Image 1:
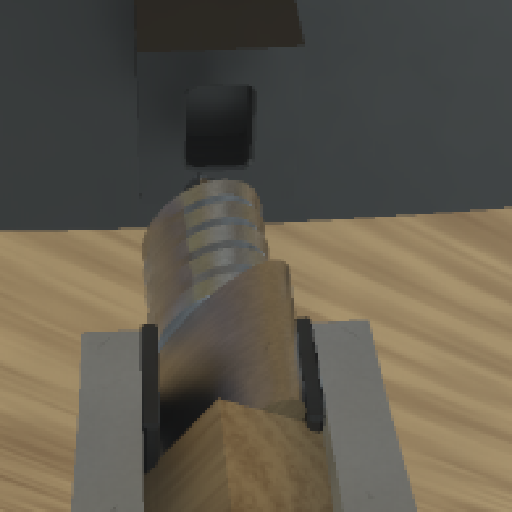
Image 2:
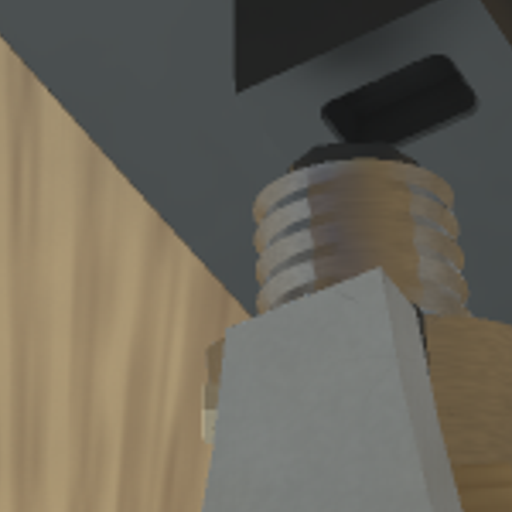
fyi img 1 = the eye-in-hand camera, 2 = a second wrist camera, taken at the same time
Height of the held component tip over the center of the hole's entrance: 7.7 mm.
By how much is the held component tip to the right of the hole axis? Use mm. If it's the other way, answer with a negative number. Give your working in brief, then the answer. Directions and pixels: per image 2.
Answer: Tip at [349, 157], hole at [400, 109]
Gap along the axis ≈ 7.7 mm
Pushed straight in, it lands at [345, 105]
Its miss has a component of 54.1 px to the left
Scale that way ≈ 10.01 px/mm
Offset = 54.1 / 10.01 = 5.4 mm
=> -5.4
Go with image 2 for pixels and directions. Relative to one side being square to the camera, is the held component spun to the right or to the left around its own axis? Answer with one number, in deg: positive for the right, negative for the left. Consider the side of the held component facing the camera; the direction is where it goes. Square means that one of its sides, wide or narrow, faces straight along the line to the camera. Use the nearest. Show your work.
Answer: Across its tip, its midline runs from [314, 158] to [384, 156]
Square to the camera, that would run from [314, 161] to [384, 153]
So it's rolled about 6° to the right
=> 6
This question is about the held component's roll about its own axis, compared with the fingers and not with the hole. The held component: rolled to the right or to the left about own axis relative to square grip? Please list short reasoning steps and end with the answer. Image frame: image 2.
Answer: Across its tip, its midline runs from [314, 158] to [384, 156]
Square in the fingers, that would run from [318, 171] to [380, 143]
So it's rolled about 30° to the right
=> right
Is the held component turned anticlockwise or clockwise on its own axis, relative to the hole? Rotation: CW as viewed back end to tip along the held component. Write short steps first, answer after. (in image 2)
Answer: Across its tip, its midline runs from [314, 158] to [384, 156]
Matched to the hole, that would run from [318, 171] to [380, 143]
So it's rolled about 30° clockwise
=> clockwise
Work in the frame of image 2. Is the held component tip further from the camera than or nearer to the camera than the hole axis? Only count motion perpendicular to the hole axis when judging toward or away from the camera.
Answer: nearer
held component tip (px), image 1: [195, 195]
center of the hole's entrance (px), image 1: [219, 129]
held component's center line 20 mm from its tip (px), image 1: [211, 313]
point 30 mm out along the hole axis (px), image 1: [237, 302]
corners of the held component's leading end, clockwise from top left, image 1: [196, 172], [223, 182], [195, 217], [169, 208]
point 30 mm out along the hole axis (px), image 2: [424, 335]
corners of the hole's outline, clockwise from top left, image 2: [318, 109], [442, 52], [480, 108], [359, 162]
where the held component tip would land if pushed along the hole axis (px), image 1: [192, 155]
